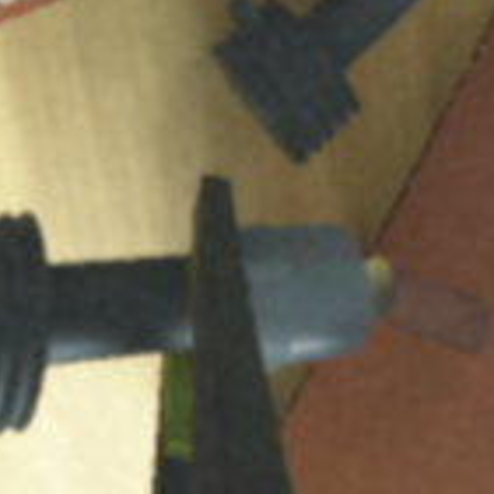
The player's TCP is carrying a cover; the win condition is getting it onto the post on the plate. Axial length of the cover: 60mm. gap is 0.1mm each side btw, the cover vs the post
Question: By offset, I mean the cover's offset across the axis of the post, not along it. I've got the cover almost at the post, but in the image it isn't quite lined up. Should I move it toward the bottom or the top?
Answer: top
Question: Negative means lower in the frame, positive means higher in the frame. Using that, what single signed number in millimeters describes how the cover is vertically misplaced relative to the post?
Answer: -1.5 mm
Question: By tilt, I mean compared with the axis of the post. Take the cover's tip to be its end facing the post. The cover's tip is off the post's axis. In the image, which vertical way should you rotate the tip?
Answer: Down
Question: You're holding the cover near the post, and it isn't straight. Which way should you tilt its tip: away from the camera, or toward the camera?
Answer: away
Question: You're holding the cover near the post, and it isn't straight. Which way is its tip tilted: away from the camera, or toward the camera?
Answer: toward
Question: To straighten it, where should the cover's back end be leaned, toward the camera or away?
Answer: It should be leaned toward the camera.
